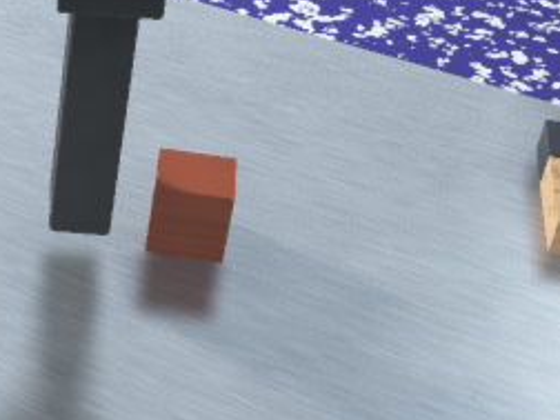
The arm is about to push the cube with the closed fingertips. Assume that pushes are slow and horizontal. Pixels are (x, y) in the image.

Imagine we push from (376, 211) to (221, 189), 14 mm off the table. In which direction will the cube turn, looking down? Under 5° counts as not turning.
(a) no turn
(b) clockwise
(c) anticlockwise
c
